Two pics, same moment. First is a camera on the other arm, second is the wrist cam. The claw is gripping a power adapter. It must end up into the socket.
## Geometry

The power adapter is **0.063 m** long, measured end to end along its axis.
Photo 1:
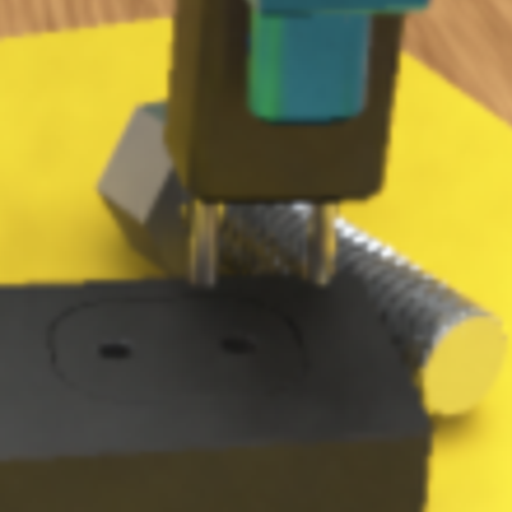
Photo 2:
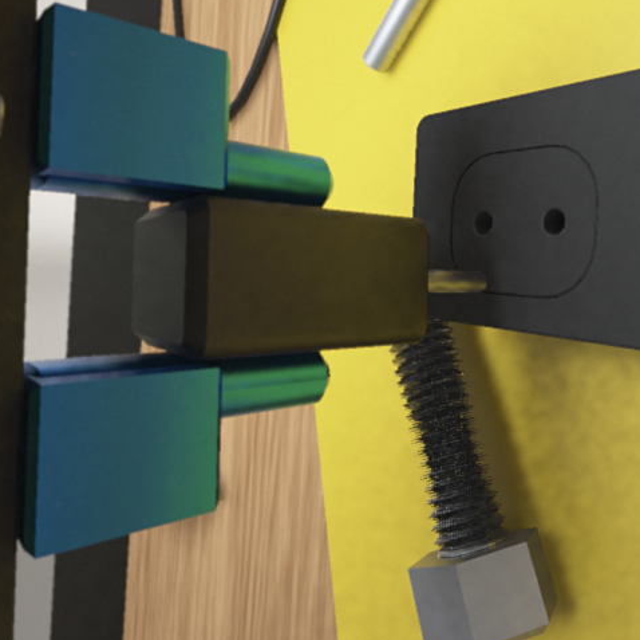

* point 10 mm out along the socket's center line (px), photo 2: (484, 218)
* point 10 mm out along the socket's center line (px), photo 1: (179, 288)
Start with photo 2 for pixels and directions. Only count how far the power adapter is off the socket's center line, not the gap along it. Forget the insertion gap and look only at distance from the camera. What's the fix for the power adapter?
Move it toward the camera.
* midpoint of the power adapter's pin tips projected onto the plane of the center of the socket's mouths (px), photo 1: (258, 300)
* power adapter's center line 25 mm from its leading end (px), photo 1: (274, 138)
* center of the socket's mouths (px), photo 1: (177, 346)
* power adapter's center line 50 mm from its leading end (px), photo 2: (237, 278)
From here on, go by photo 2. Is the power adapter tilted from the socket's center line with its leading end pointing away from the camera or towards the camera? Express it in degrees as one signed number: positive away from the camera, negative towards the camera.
-2
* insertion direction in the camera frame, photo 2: [0.73, 0.03, 0.69]
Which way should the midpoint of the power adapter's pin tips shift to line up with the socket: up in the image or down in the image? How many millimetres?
up, 13.8 mm
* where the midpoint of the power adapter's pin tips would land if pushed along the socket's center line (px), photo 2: (461, 281)
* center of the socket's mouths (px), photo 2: (515, 222)
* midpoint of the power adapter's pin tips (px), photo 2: (450, 281)
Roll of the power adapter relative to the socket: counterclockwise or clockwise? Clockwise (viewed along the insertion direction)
counterclockwise
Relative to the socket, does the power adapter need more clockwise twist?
Yes.
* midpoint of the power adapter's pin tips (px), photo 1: (259, 281)
